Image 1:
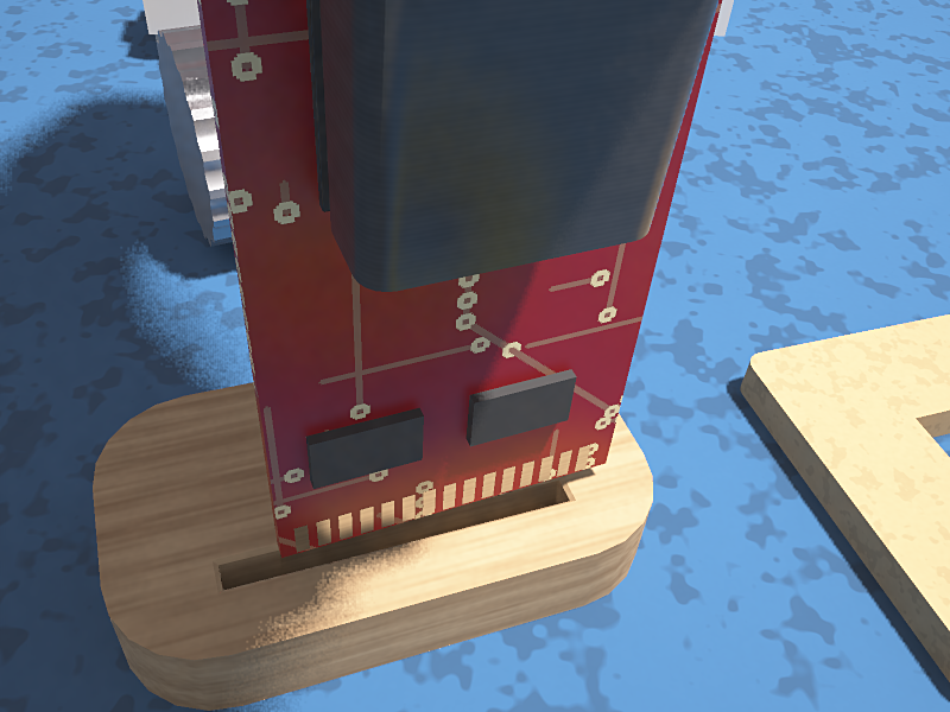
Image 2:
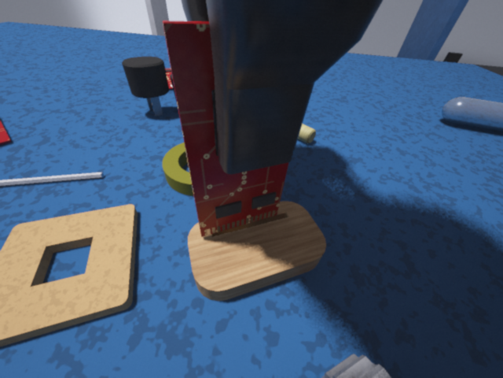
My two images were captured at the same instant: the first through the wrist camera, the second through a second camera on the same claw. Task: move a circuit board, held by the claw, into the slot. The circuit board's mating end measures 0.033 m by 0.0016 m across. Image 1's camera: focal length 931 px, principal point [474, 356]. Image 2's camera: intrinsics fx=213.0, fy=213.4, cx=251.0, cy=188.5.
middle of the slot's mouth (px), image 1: [401, 529]
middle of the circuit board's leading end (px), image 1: [450, 502]
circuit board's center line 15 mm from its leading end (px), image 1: [457, 395]
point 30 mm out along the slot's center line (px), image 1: [405, 288]
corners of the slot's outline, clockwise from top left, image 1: [217, 562], [559, 477], [570, 498], [222, 587]
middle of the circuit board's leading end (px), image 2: [240, 224]
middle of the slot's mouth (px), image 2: [251, 223]
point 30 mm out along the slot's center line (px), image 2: [256, 168]
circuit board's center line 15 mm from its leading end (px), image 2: [241, 199]
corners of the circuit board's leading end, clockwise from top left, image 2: [200, 234], [275, 212], [276, 215], [201, 237]
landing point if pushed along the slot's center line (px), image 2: [240, 226]
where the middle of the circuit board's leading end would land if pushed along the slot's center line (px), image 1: [449, 514]
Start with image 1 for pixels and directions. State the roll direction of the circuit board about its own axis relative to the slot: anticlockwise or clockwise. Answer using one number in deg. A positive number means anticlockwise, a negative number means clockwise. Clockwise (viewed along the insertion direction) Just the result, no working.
+2.6
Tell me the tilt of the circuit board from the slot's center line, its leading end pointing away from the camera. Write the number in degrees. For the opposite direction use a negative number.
0.0
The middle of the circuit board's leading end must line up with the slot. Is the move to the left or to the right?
left
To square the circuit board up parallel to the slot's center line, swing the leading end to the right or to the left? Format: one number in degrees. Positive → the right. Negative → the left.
0.0
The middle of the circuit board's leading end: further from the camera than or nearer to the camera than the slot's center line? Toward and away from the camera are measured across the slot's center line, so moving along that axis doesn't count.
further
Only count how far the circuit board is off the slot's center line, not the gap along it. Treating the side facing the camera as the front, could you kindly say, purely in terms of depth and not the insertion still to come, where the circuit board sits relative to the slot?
Behind it
